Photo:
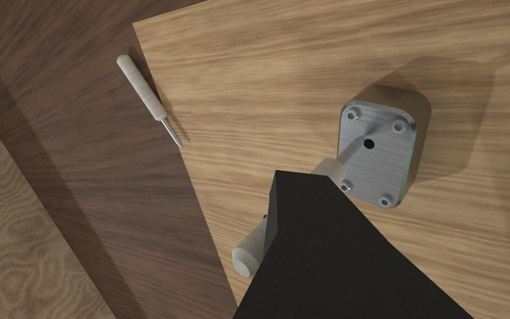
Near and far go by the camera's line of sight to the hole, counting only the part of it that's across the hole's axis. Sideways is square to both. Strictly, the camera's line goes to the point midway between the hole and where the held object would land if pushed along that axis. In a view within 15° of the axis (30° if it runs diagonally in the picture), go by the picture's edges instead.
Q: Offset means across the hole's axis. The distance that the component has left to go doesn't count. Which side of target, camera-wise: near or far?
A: Near.
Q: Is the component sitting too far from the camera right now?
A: No
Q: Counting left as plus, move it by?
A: -3 mm
